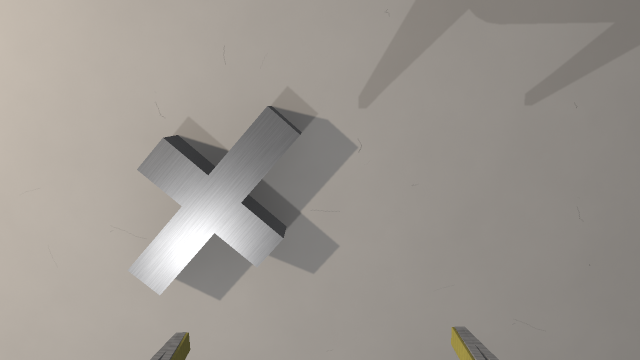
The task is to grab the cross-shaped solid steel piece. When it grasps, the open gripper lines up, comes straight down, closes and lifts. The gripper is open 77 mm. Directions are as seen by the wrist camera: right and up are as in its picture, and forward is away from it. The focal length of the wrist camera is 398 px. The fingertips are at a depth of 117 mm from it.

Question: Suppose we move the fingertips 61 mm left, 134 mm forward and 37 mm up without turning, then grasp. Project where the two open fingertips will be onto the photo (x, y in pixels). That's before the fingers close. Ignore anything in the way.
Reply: (162, 195) and (284, 193)

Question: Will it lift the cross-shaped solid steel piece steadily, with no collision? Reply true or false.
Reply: true

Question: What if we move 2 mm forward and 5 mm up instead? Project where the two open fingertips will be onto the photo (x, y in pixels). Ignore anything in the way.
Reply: (191, 323) and (449, 317)

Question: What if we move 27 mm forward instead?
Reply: (214, 310) and (426, 306)

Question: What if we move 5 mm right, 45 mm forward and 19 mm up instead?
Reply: (239, 248) and (427, 244)

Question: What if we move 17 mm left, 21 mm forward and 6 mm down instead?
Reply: (161, 333) and (383, 328)

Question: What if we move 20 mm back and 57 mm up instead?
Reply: (162, 141) and (478, 136)

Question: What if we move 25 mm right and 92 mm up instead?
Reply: (274, 29) and (535, 24)

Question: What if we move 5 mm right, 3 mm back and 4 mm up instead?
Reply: (202, 331) and (470, 325)
